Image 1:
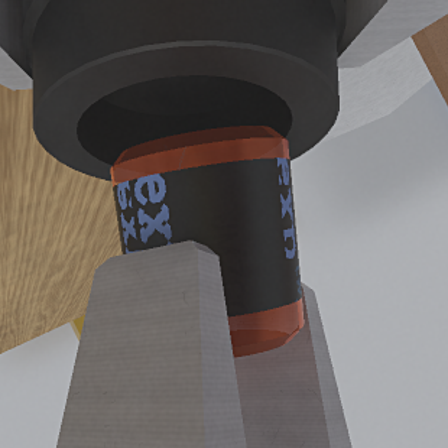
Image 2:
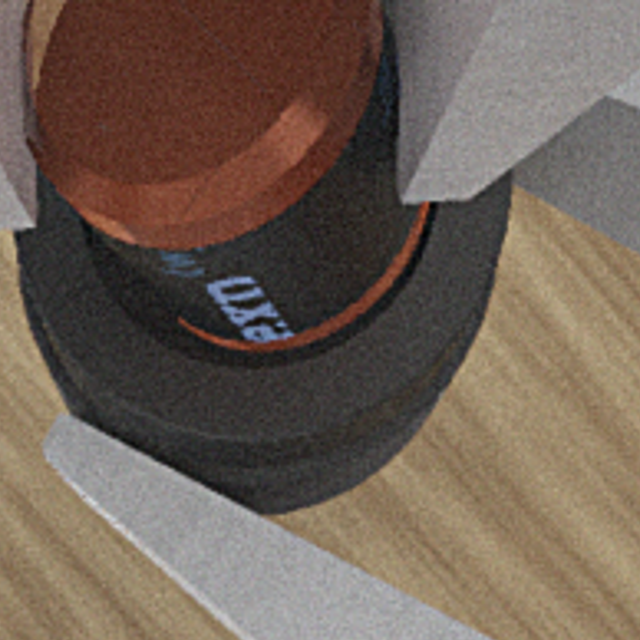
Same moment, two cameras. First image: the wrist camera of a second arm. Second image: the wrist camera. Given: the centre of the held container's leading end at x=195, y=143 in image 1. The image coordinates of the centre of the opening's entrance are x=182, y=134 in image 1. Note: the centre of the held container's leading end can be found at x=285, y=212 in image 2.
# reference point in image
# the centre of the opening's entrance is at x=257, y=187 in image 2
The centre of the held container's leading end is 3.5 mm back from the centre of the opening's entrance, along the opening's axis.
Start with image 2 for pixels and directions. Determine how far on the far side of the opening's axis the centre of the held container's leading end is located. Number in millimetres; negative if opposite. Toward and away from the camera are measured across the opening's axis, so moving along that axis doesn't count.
-3
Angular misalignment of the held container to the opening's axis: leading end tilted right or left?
right
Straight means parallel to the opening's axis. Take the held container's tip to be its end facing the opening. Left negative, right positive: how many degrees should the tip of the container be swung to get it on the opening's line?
-17°
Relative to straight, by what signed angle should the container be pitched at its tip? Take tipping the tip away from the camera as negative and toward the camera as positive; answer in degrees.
-2°
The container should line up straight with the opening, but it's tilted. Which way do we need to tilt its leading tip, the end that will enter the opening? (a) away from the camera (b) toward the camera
a
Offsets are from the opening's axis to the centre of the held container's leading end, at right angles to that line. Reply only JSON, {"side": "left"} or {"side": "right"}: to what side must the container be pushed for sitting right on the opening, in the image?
{"side": "left"}
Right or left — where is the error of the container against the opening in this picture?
Right
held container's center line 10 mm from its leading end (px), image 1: x=203, y=211
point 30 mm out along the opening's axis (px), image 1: x=187, y=322
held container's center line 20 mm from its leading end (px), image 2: x=219, y=100
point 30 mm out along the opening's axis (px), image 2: x=266, y=12
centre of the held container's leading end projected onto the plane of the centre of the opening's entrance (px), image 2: x=283, y=226
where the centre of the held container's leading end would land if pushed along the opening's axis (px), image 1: x=195, y=121
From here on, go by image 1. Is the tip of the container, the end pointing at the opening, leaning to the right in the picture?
No
